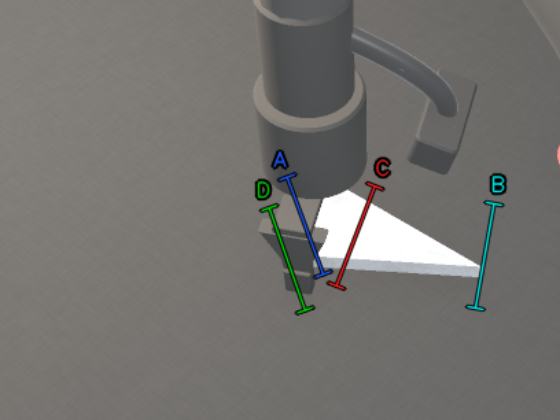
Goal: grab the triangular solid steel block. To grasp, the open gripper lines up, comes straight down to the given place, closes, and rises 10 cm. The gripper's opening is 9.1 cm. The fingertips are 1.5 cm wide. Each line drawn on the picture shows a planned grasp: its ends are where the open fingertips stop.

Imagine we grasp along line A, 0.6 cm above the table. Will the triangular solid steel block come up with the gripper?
No
